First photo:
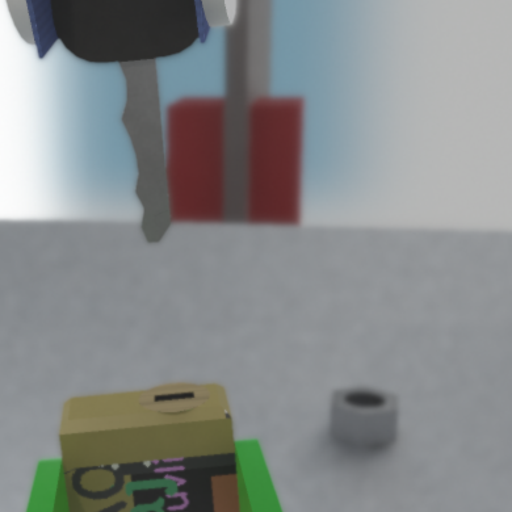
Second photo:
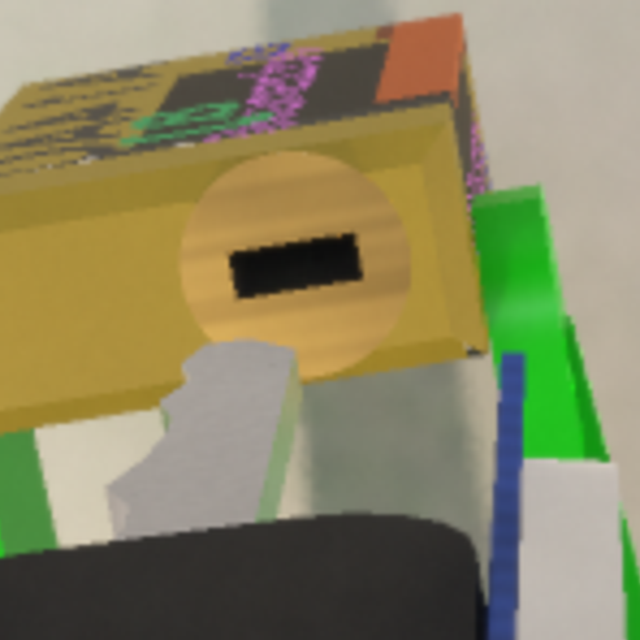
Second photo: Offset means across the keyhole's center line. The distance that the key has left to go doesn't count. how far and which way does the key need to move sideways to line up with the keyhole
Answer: 1.1 mm right

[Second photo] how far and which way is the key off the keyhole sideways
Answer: 1.1 mm left

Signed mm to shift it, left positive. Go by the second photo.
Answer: -1.1 mm

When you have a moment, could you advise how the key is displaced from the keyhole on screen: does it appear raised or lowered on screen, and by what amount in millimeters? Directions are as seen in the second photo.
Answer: Raised, 1.4 mm

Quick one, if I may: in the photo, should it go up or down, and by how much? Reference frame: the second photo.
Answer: Down, 1.4 mm
